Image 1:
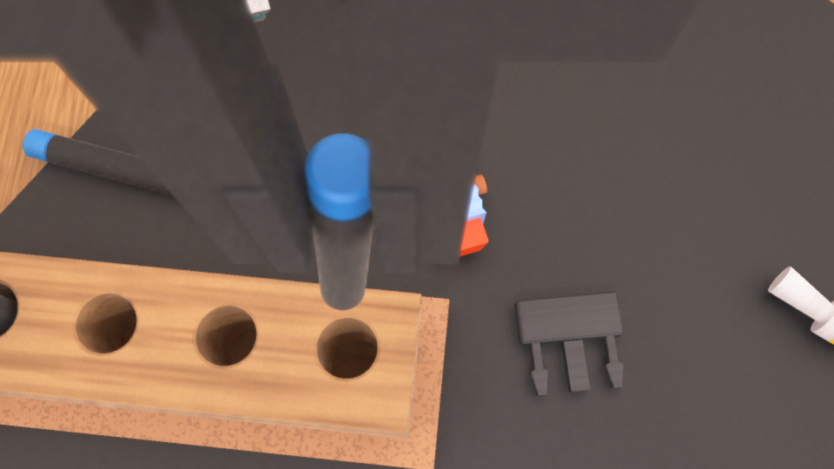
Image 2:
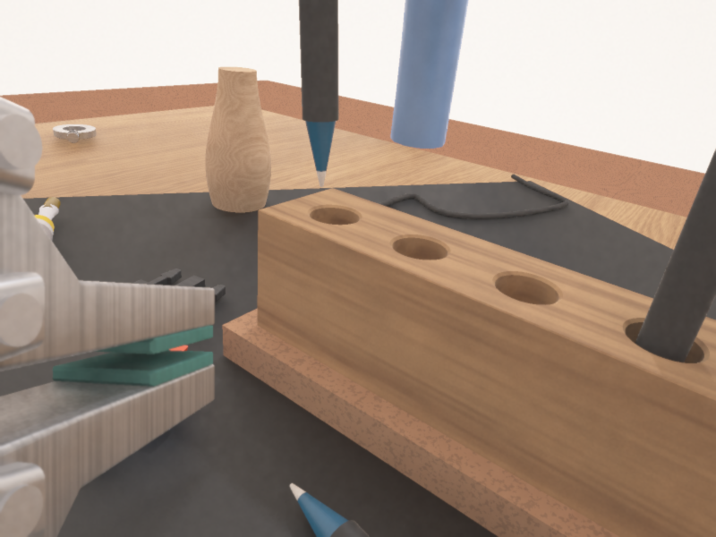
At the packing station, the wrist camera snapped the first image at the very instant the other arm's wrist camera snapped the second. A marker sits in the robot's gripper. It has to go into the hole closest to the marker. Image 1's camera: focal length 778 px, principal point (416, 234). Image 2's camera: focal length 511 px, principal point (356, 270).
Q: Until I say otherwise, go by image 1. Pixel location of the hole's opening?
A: (346, 347)

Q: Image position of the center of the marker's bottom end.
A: (342, 305)

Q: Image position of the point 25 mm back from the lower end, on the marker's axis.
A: (342, 285)

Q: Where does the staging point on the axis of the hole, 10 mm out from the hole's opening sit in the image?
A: (343, 342)

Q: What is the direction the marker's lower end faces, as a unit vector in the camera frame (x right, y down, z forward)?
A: [-0.09, 0.29, 0.95]

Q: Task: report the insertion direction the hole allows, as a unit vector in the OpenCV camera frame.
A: [0.00, 0.28, 0.96]

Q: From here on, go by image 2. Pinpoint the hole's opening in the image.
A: (334, 214)

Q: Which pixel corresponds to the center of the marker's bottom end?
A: (321, 186)

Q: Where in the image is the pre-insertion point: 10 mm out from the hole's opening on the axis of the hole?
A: (337, 187)

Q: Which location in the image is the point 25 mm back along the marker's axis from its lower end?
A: (320, 109)

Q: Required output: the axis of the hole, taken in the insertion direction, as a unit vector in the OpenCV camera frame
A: [-0.09, 0.89, 0.45]

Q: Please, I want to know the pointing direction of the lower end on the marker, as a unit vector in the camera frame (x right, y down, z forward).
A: [-0.01, 0.91, 0.42]

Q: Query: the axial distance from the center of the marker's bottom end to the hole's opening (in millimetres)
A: 12.9

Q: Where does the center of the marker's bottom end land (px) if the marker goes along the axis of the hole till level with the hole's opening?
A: (319, 222)

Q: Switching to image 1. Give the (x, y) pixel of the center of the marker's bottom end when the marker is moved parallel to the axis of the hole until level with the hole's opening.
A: (346, 313)

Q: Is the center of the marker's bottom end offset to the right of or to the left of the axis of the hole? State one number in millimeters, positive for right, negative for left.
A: -0.3

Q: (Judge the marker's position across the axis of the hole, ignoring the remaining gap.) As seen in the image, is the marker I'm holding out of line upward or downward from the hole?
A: upward

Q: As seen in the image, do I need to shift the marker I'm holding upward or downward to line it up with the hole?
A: downward

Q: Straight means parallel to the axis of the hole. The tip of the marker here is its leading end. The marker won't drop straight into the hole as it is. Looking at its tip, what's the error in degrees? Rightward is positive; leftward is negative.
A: -5.2°

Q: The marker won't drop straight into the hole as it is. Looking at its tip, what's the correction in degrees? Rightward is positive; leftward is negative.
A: +5.2°
